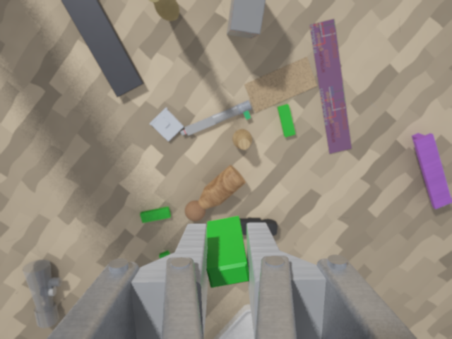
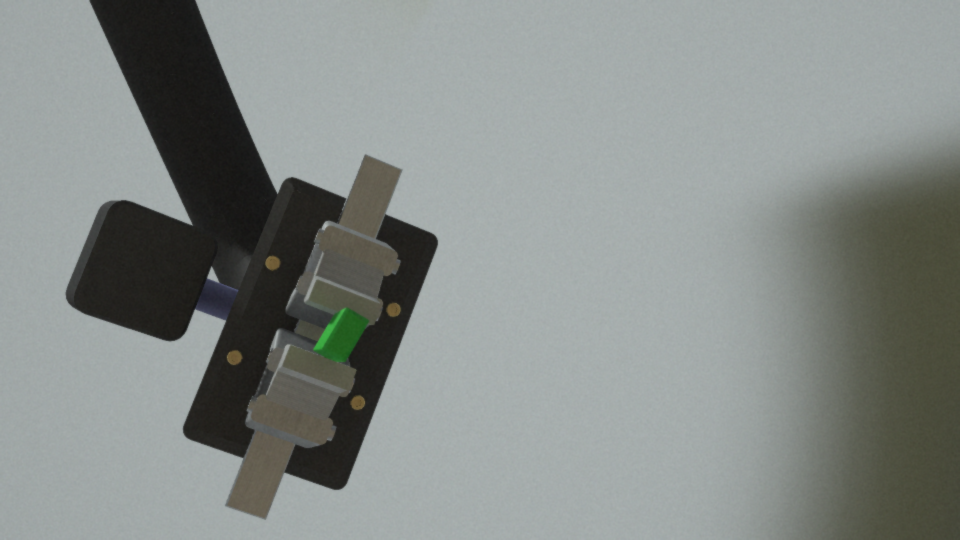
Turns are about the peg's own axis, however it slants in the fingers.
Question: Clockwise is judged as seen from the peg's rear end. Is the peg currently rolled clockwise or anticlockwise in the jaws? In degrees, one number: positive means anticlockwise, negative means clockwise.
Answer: +9.5

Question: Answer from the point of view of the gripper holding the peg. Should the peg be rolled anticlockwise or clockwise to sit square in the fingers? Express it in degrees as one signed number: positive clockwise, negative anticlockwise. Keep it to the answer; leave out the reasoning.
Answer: +9.5

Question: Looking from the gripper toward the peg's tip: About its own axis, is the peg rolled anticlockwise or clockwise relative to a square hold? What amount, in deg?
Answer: 9.5 degrees anticlockwise

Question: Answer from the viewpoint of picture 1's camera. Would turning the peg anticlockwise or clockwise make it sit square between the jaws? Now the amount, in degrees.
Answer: 9.5 degrees clockwise
